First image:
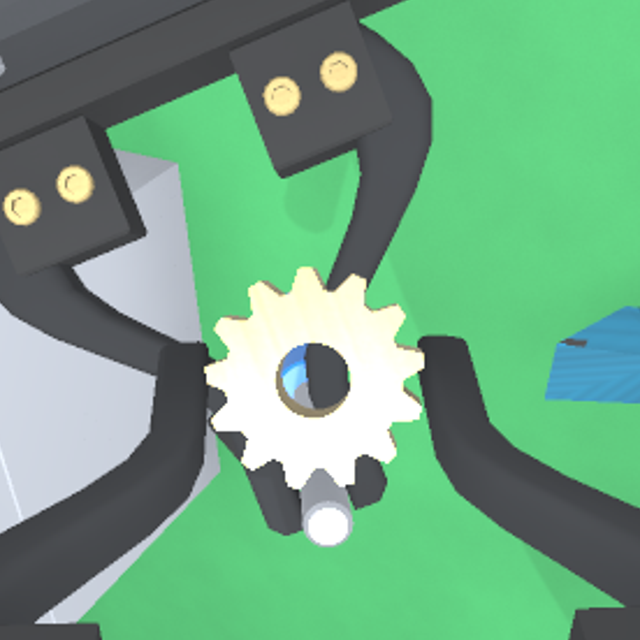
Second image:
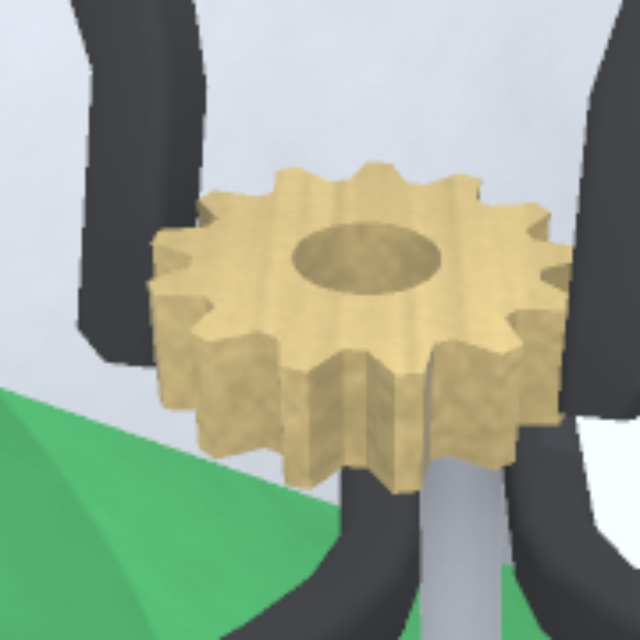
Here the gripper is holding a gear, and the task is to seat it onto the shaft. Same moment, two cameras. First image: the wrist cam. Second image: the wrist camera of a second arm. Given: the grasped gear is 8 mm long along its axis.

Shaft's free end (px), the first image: [328, 526]
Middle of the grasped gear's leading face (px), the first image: [317, 373]
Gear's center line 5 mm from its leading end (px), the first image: [314, 377]
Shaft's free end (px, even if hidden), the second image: [457, 300]
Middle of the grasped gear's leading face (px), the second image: [366, 369]
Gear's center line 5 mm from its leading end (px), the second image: [366, 300]
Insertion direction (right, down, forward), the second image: [0.02, 0.89, 0.46]
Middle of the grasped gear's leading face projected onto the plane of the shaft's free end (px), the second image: [368, 410]
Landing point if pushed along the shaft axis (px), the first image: [316, 367]
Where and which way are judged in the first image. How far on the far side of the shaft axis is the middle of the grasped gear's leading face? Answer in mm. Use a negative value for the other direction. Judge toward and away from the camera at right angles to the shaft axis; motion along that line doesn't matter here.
-22
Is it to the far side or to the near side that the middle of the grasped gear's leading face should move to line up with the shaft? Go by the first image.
Far side
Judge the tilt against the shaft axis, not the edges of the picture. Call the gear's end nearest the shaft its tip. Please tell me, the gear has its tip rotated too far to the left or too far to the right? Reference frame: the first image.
Too far to the right.
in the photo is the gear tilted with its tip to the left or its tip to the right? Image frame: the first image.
right
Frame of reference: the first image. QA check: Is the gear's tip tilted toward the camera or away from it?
The tip is tilted 11° away from the camera.
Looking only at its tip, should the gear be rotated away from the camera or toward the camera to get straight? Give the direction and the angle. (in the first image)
Toward the camera, 11°
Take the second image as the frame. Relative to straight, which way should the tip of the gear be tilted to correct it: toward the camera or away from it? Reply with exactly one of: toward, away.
toward
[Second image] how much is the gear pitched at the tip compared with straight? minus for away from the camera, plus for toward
-11°
